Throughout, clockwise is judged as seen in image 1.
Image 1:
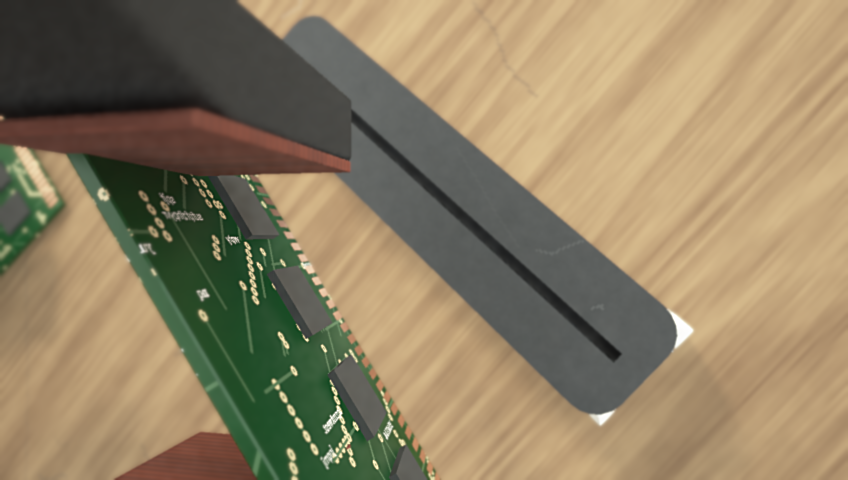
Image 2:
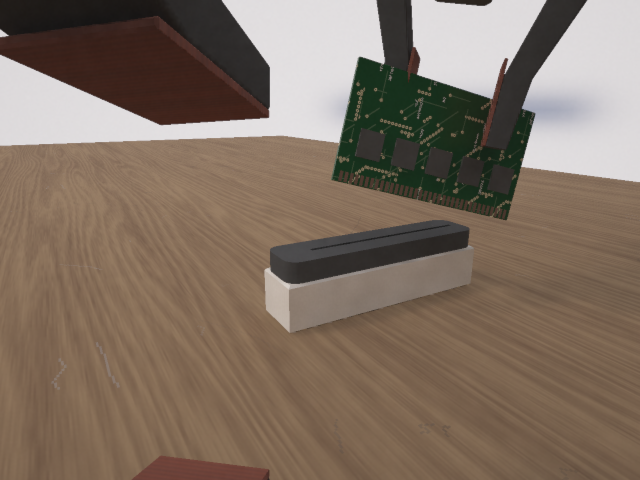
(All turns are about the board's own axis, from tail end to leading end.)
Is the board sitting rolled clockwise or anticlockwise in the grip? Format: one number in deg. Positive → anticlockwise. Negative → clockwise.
31.8

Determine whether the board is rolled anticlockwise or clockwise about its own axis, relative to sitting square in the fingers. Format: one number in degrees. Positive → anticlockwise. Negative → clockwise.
31.8
